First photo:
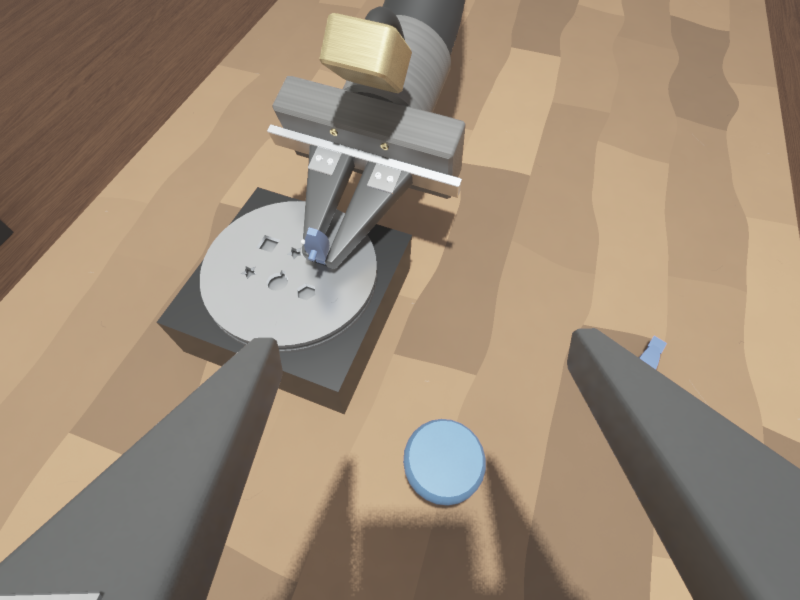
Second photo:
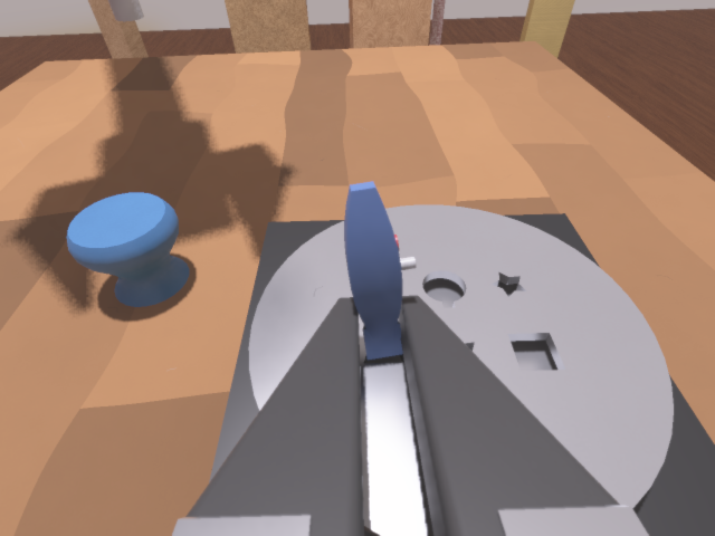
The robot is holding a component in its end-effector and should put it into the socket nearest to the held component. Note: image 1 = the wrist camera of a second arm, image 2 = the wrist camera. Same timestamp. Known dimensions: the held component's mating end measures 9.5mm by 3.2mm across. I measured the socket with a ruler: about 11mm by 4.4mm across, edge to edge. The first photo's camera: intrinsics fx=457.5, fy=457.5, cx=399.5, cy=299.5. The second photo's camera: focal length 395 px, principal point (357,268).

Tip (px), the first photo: (323,261)
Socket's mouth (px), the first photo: (323,262)
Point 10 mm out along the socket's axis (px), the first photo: (321,252)
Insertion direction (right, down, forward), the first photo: [-0.02, 0.51, 0.86]
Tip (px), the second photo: (384,352)
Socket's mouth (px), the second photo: (384,355)
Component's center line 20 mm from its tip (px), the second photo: (376,290)
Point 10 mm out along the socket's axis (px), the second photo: (385,332)
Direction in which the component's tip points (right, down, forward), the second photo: [0.13, 0.85, 0.51]
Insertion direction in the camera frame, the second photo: [0.02, 0.71, 0.70]
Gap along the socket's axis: 0.001 m
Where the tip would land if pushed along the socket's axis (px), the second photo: (384,354)
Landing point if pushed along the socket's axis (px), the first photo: (323,262)

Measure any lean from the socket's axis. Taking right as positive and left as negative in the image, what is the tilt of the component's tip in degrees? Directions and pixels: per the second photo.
8°

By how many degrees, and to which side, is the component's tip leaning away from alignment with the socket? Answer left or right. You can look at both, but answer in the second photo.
8 degrees, right

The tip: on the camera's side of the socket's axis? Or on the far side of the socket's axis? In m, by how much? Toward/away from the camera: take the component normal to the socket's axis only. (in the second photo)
0.000 m

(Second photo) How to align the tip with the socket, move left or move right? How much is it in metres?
0.000 m

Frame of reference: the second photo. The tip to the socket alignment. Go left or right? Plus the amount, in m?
0.000 m

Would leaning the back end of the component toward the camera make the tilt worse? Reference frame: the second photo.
No

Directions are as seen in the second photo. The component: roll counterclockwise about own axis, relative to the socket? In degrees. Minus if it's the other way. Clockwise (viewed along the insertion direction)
+5

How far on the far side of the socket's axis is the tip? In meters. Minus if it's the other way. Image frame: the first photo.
0.000

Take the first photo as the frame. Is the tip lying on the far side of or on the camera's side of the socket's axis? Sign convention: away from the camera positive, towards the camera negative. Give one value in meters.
0.000
